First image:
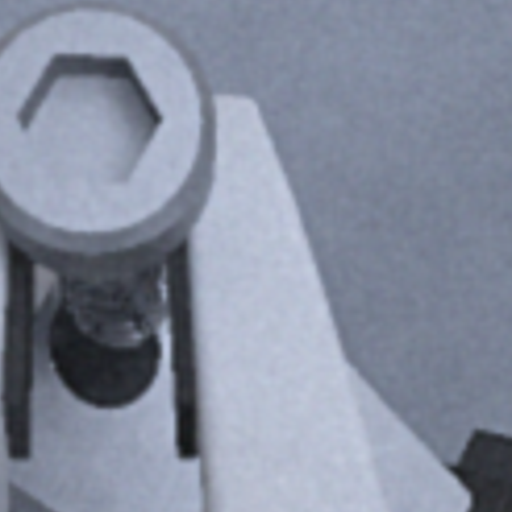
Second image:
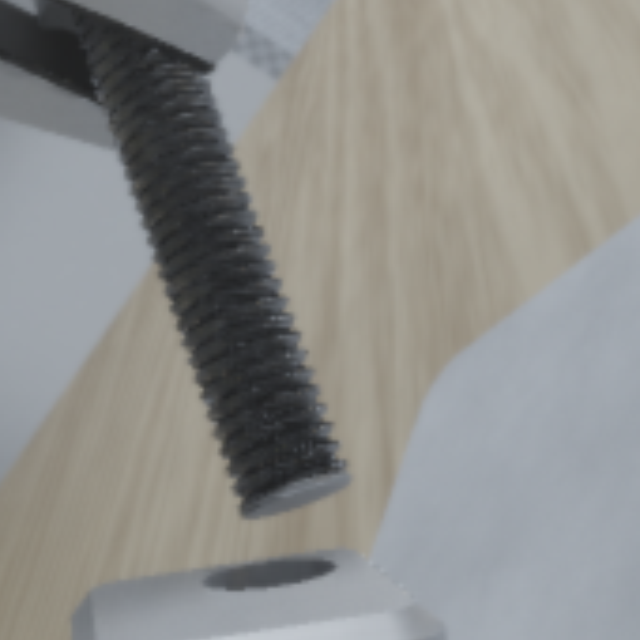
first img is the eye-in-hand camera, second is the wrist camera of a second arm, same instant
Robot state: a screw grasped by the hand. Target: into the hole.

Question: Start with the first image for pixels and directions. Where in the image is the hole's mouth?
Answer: [105, 345]

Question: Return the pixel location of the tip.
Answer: [119, 289]

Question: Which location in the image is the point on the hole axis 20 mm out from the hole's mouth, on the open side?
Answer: [166, 316]

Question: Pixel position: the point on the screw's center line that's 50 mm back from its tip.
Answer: [99, 177]

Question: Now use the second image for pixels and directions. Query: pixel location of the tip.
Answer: [297, 500]

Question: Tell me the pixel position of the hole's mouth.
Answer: [269, 574]

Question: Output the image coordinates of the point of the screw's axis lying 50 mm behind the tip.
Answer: [141, 55]

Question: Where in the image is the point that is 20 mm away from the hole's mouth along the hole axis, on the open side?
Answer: [240, 364]

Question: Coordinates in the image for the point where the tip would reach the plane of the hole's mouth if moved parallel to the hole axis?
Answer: [306, 563]

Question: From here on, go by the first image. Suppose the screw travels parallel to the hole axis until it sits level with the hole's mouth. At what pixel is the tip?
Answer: [102, 298]

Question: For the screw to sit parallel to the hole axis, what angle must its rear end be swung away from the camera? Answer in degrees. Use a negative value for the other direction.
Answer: 18

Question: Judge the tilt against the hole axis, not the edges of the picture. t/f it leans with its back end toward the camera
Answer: true

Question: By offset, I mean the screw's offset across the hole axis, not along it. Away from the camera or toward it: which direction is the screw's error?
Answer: Away from the camera.

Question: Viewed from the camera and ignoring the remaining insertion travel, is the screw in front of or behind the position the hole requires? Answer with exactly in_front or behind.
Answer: behind

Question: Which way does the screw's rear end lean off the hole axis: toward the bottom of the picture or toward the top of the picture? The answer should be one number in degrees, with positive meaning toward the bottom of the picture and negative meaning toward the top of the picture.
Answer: -9

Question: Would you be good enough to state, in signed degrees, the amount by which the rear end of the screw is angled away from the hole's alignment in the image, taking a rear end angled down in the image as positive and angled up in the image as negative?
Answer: -9°

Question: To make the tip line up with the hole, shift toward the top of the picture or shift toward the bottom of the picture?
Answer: down

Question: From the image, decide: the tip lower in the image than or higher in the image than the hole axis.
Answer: higher

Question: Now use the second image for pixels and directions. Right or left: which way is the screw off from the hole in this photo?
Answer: It's off to the right.

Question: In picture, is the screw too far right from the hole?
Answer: Yes
